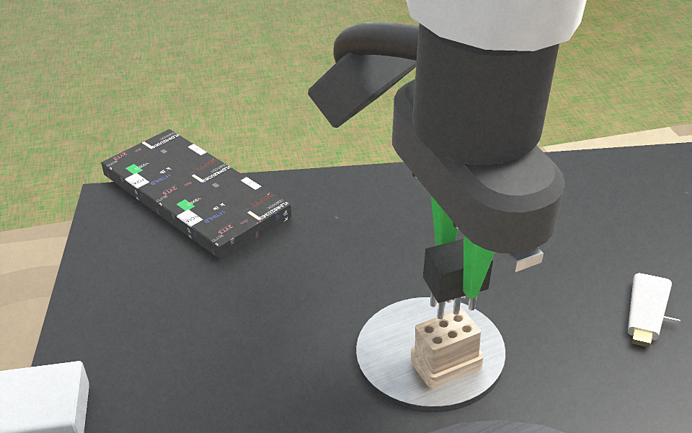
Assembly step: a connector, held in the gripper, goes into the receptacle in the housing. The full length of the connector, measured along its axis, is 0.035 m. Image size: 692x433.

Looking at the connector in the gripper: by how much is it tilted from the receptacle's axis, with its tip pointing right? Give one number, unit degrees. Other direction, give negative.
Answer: -3
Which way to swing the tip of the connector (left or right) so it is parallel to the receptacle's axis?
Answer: right
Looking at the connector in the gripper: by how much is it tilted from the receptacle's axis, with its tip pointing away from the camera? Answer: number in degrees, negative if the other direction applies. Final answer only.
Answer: 5
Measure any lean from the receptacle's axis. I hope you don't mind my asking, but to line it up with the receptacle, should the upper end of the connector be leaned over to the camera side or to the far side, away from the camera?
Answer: Far side
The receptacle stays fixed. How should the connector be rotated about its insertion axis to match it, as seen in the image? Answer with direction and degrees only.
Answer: counterclockwise 6 degrees
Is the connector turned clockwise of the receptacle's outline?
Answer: Yes.
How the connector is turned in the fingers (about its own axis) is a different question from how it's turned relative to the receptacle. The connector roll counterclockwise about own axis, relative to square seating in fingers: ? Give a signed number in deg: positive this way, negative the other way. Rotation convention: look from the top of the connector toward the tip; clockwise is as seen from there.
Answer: -6
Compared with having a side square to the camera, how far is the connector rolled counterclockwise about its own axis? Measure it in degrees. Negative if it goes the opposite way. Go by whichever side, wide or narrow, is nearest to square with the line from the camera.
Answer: 30
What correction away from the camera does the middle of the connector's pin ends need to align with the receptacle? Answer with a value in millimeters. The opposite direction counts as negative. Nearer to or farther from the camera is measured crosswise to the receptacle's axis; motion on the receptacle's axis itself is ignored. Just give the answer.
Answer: -1.2
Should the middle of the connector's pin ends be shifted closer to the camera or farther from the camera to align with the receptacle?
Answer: closer
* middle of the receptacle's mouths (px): [447, 328]
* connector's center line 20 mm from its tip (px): [456, 276]
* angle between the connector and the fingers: 0°
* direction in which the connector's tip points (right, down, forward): [-0.01, 0.73, 0.68]
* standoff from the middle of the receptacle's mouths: 13.7 mm
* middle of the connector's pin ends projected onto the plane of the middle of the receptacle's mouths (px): [451, 327]
